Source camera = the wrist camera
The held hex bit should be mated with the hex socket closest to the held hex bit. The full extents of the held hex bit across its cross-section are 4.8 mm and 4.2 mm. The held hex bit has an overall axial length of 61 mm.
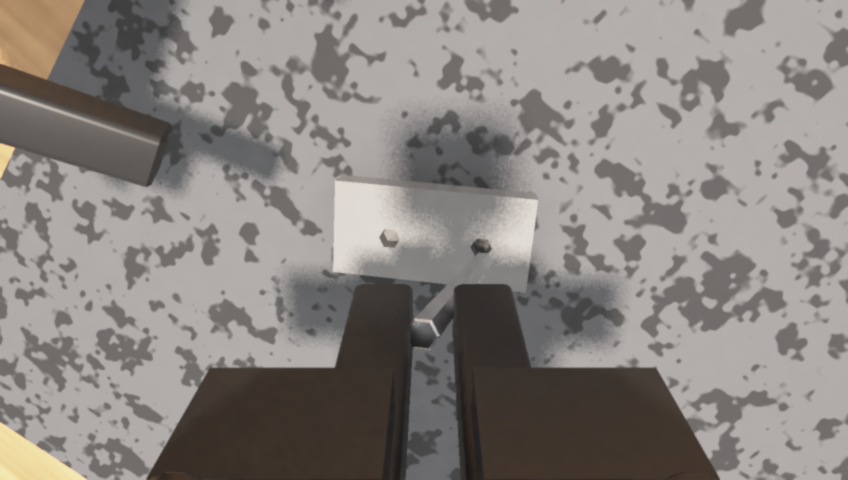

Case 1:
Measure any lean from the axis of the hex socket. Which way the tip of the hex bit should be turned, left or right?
It should be turned to the left.
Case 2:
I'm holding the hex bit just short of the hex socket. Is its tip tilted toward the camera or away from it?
Away from the camera.
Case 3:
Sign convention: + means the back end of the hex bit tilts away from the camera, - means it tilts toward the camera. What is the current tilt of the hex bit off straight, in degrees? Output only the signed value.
-9
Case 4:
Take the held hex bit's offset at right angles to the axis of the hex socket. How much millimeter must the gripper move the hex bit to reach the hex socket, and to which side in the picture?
0.8 mm to the left
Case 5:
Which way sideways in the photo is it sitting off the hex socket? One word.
right
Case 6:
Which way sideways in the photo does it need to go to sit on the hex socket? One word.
left
